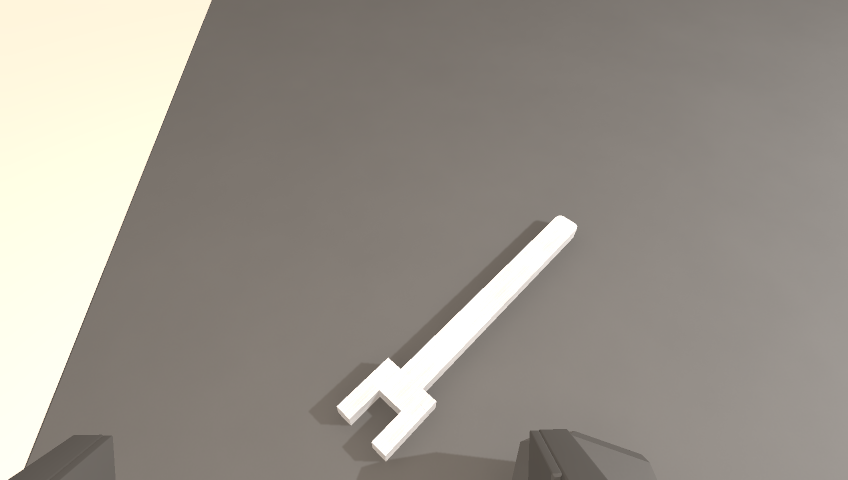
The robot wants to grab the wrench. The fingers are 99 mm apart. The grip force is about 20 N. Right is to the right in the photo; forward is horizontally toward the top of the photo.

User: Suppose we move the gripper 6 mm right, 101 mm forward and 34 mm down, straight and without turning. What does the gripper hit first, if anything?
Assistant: Nothing

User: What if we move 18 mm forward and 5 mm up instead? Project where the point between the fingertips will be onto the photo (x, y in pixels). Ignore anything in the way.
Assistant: (331, 382)

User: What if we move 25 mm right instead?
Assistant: (428, 462)
